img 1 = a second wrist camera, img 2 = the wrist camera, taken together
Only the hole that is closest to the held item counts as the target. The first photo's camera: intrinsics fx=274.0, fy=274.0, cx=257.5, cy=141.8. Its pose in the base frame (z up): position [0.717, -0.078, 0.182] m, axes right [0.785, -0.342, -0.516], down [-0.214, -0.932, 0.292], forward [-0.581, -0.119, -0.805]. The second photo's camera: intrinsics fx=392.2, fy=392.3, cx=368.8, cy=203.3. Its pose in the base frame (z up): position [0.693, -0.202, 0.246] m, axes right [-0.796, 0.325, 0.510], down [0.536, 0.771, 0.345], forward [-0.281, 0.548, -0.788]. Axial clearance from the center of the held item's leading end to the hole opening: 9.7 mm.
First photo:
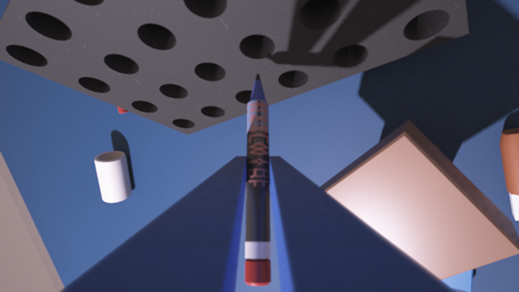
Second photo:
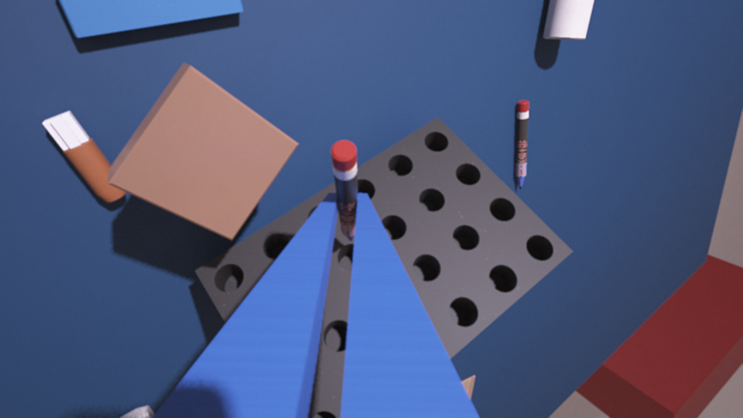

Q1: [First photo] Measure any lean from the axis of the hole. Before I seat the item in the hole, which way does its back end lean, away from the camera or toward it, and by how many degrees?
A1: Away from the camera, by 2.5 degrees.

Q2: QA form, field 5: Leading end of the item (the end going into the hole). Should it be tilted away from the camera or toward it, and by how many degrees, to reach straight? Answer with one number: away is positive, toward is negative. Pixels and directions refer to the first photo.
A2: 2.5°

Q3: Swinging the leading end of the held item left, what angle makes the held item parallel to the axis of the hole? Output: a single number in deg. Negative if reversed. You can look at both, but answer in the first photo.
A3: -1.2

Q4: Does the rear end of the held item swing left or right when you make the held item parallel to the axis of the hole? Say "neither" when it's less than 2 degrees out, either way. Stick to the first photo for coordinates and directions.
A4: neither

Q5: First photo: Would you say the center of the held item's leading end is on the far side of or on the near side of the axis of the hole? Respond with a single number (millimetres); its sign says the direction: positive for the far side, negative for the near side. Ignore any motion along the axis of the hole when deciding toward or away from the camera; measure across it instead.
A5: 7.0

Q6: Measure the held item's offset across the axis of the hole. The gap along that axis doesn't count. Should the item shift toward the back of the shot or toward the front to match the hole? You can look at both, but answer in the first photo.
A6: Toward the front
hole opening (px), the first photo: (257, 47)
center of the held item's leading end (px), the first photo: (257, 73)
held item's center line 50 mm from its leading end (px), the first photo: (257, 177)
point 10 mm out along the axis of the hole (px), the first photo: (256, 65)
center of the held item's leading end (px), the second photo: (350, 240)
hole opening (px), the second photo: (351, 256)
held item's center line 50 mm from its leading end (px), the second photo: (347, 199)
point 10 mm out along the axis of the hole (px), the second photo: (351, 251)
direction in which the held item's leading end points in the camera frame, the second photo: [-0.01, 0.47, 0.88]
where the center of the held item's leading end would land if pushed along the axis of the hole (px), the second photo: (350, 245)
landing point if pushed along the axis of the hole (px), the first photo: (258, 57)

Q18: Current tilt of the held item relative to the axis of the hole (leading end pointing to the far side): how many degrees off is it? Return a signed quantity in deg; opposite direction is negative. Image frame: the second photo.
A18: -2.6

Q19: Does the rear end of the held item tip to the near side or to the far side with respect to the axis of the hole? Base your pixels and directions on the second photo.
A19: far side
